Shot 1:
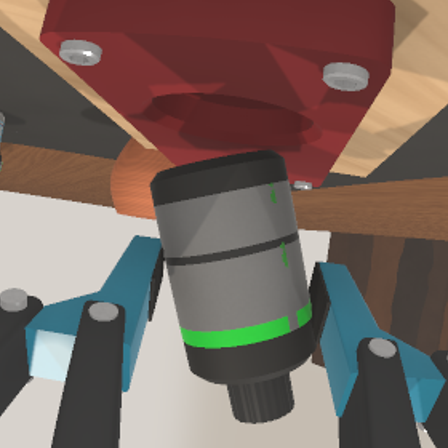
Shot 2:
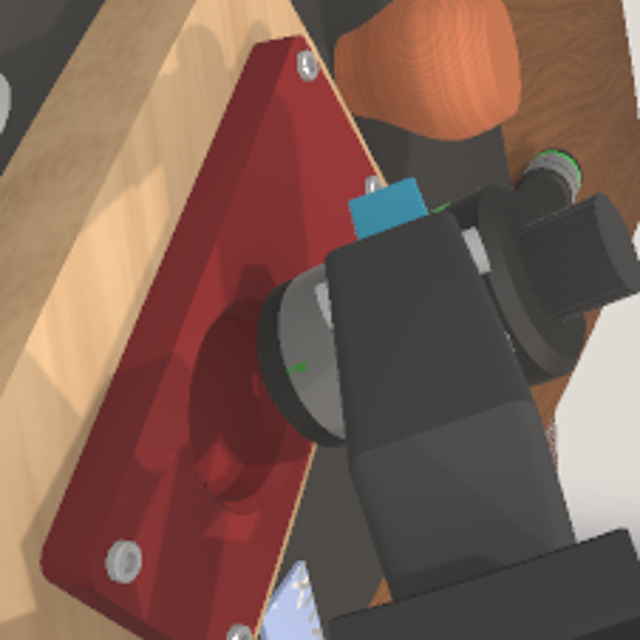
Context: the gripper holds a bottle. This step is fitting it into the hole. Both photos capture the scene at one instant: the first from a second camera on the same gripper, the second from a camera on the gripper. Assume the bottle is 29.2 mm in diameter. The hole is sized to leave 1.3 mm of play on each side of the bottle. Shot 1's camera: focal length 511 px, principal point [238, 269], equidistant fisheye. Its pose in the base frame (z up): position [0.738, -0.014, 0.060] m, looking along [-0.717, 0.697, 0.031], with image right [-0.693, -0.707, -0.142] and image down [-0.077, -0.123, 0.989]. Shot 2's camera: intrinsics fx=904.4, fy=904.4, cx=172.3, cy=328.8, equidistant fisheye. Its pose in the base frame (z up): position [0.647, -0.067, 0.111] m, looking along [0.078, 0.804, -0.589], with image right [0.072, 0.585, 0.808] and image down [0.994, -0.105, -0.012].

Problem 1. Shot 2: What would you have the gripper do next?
Swing the bottle's tail end 17° down in the image and 12° away from the camera, pivoting on its leading end. Shift the bottle 6.9 mm down in the image and 8.0 mm towards the camera. Then push it straight in.

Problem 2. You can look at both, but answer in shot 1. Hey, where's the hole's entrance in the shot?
[231, 123]

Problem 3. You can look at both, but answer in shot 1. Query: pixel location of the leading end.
[214, 161]

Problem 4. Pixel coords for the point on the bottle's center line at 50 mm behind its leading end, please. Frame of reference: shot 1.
[258, 381]

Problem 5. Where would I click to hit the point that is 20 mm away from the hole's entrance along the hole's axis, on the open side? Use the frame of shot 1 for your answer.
[216, 224]

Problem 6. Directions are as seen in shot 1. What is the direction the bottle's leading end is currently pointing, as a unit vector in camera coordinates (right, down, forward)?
[-0.19, -0.97, -0.16]

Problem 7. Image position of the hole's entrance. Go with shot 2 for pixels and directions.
[251, 406]

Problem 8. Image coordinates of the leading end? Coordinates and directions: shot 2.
[309, 366]

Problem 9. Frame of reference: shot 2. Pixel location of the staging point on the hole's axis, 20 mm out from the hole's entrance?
[362, 410]

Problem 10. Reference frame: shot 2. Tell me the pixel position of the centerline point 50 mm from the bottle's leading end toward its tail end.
[574, 261]

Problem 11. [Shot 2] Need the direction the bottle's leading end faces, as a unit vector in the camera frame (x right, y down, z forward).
[-0.65, 0.31, 0.69]

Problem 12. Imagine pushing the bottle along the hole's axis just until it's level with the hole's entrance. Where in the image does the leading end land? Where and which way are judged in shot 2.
[276, 366]

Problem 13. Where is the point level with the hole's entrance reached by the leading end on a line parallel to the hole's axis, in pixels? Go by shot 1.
[219, 133]

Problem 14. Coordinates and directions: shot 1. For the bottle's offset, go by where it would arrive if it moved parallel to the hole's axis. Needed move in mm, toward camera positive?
10.4 mm

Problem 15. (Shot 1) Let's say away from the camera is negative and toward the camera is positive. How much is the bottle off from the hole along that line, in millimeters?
-10.4 mm

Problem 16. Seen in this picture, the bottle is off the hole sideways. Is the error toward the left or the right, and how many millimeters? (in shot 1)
Toward the left, 2.1 mm
